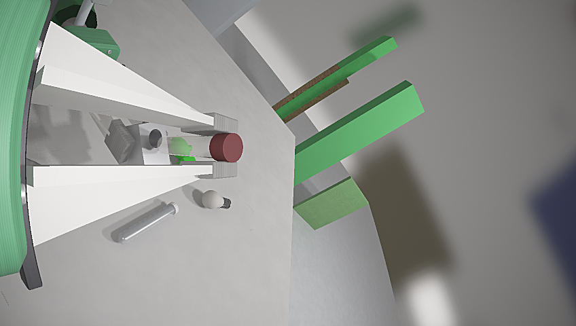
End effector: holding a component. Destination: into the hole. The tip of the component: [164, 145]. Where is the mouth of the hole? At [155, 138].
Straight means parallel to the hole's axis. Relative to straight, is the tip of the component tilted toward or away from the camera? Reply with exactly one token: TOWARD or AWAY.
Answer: AWAY
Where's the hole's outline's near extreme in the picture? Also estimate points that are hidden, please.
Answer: [148, 138]
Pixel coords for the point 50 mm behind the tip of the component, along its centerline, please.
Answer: [201, 146]
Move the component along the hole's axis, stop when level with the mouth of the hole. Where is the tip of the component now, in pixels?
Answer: [156, 145]
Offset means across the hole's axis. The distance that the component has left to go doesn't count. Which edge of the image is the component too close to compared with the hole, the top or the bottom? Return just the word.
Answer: bottom
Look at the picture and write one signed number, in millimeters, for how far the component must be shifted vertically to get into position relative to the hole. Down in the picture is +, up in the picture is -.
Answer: -5.9 mm
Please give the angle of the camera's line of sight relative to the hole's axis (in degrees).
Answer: 43.0°
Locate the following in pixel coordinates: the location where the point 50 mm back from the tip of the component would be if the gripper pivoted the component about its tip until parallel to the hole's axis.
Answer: [213, 143]
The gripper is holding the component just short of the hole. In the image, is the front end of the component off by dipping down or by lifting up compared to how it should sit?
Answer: up
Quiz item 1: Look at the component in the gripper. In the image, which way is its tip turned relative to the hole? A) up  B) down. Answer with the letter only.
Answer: A
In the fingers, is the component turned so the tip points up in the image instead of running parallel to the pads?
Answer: Yes
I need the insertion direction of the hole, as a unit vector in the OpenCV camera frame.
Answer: [-0.96, -0.01, 0.28]
